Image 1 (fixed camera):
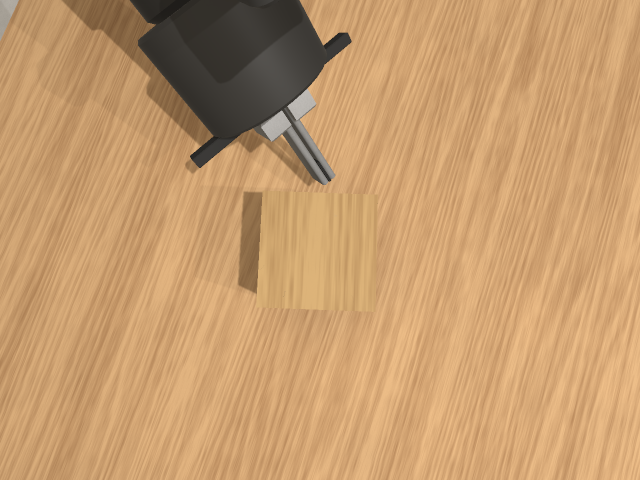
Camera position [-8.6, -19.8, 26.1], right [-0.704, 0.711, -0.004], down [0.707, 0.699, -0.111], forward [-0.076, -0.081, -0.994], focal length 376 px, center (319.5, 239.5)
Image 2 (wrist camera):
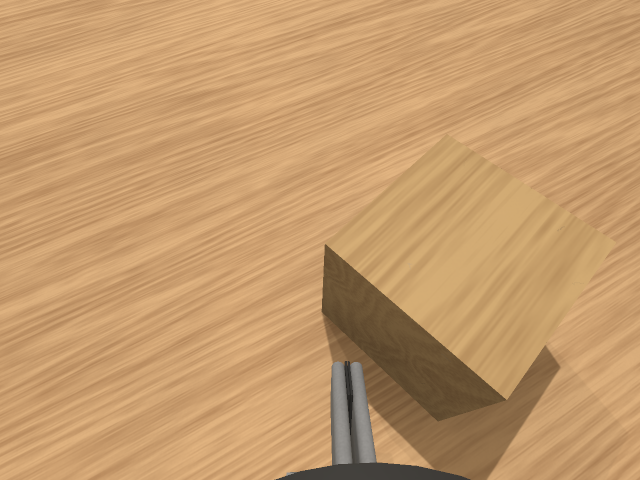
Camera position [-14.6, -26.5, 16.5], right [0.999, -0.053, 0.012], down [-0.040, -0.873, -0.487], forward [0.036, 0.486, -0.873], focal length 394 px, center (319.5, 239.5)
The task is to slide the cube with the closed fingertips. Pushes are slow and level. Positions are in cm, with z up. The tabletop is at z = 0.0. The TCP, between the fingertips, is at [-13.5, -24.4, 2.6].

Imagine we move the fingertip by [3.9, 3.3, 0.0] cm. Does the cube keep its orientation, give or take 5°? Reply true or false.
true
